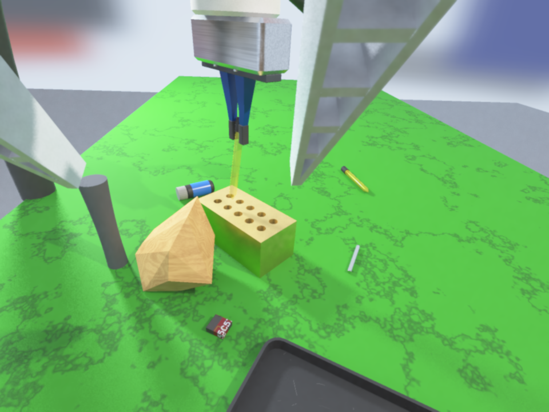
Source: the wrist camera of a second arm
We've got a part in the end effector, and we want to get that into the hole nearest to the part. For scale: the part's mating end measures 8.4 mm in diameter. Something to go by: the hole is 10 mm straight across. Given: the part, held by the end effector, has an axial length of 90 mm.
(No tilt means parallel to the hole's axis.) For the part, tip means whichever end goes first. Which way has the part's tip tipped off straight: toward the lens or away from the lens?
Toward the lens, by 11°.
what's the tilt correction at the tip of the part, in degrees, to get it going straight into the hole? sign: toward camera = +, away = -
-11°
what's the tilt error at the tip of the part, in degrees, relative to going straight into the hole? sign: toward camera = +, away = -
+11°
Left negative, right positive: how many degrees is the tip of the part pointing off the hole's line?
-8°
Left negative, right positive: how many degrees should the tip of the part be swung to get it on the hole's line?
8°
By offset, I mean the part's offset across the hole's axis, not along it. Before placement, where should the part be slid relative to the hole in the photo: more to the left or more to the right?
It should be slid more to the left.
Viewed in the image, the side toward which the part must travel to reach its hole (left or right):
Left
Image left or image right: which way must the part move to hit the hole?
Image left
